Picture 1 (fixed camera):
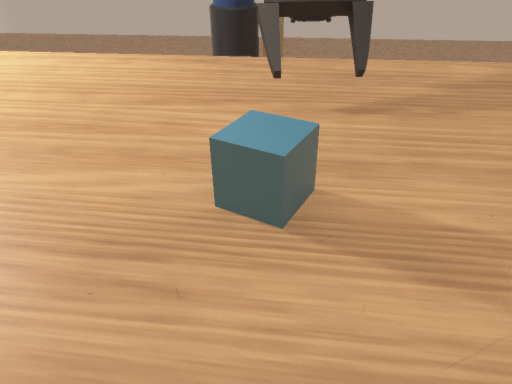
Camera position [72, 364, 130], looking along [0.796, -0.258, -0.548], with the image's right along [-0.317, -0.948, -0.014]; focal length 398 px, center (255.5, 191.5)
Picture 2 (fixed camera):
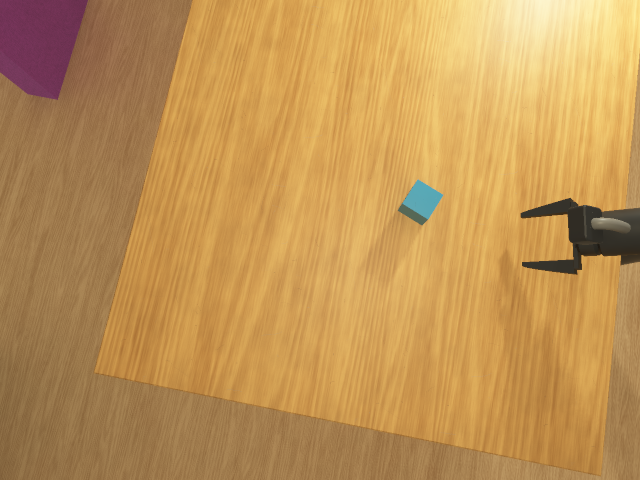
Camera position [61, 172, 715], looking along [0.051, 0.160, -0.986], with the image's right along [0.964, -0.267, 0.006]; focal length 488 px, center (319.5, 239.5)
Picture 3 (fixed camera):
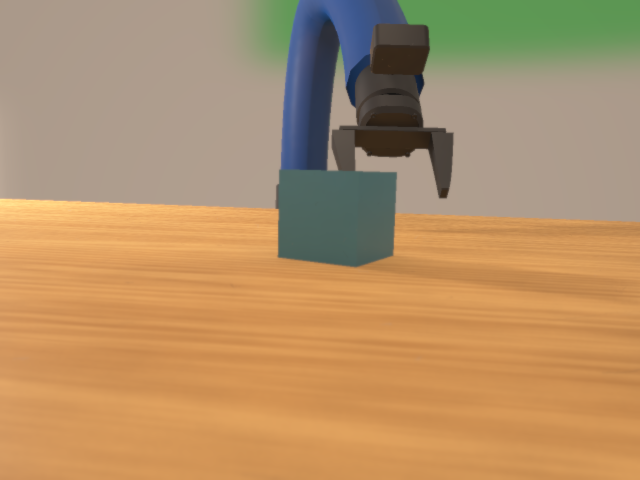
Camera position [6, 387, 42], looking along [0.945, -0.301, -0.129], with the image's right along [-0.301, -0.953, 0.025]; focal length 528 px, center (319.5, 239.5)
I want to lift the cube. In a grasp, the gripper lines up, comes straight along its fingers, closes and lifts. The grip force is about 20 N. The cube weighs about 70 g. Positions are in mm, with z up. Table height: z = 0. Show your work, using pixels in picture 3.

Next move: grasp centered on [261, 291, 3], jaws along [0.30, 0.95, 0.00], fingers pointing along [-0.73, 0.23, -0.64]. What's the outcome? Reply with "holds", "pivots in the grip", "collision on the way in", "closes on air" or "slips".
Open fingertips: [284, 245] and [408, 248]
Their height above the table: 3 mm
Way in: a finger hits the table at [407, 254].
Answer: collision on the way in
